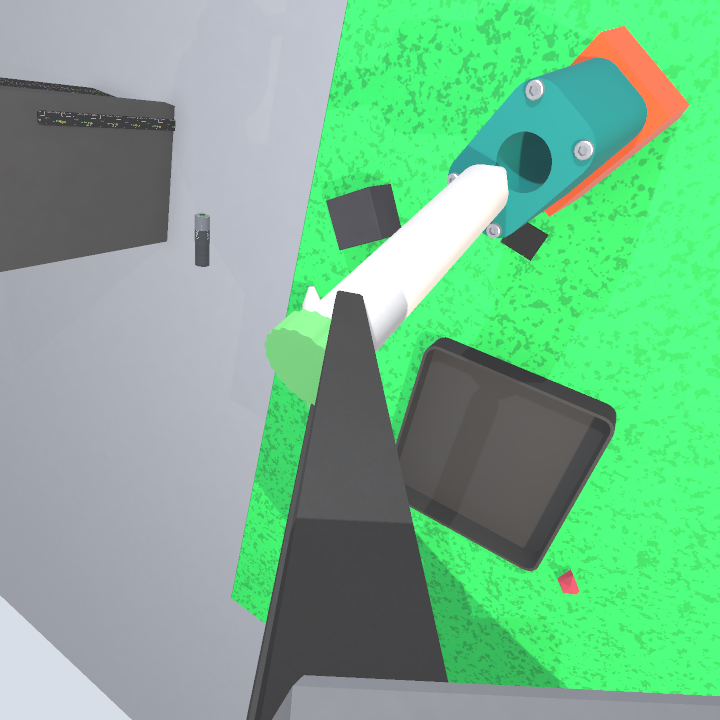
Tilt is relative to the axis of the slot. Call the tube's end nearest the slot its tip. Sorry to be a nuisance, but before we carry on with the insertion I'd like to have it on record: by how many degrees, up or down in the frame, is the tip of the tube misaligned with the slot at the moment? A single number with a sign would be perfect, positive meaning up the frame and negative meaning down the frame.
+9°
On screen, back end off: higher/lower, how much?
Lower, 9°
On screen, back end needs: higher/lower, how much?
Higher, 9°
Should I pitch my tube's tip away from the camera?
No.
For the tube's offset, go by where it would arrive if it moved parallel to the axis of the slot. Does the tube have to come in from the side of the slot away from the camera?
Yes
